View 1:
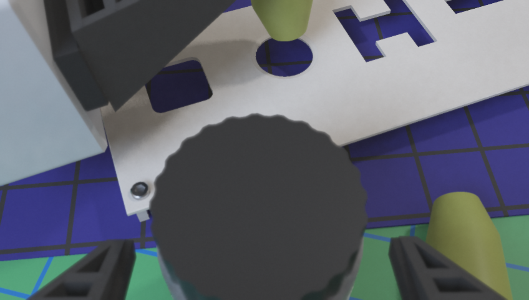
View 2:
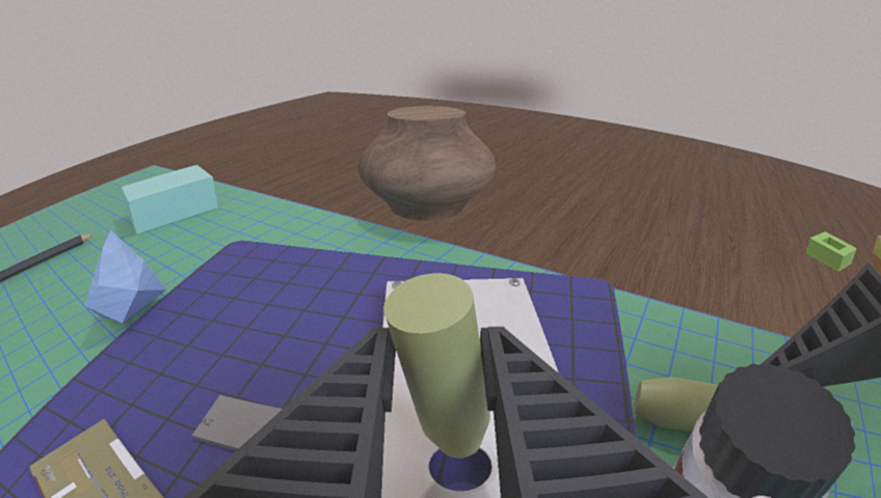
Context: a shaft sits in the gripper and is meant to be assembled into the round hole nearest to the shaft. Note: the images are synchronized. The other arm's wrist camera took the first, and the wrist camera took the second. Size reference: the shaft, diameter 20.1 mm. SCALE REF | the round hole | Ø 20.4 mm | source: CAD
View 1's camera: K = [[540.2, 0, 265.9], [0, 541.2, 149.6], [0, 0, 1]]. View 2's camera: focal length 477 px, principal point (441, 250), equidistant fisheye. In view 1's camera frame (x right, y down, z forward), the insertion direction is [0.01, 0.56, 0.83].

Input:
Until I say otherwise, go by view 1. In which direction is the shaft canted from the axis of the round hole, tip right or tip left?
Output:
right
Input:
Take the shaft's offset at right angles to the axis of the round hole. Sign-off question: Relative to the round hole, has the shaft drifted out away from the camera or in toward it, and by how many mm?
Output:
Out away from the camera, 1 mm
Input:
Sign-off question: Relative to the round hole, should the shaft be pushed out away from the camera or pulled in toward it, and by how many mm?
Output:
In toward the camera, 1 mm
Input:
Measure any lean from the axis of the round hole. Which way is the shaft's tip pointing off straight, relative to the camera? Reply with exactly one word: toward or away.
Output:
toward
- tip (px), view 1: (287, 28)
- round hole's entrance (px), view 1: (284, 53)
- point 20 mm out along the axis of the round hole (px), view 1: (285, 9)
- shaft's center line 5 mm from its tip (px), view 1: (285, 16)
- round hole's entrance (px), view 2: (460, 464)
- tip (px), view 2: (460, 439)
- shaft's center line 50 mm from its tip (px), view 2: (432, 322)
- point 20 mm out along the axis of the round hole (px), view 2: (462, 423)
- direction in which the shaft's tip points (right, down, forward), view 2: [0.16, 0.82, 0.56]
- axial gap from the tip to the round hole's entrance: 11 mm
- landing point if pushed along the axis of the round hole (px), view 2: (459, 461)
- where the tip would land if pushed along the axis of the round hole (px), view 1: (287, 52)
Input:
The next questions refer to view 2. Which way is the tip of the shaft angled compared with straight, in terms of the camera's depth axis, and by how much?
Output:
Away from the camera, 8°
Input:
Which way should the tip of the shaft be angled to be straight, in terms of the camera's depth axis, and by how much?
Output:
Toward the camera, 8°
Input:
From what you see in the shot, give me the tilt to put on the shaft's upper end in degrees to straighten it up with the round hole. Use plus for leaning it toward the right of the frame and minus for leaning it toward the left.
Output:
9°
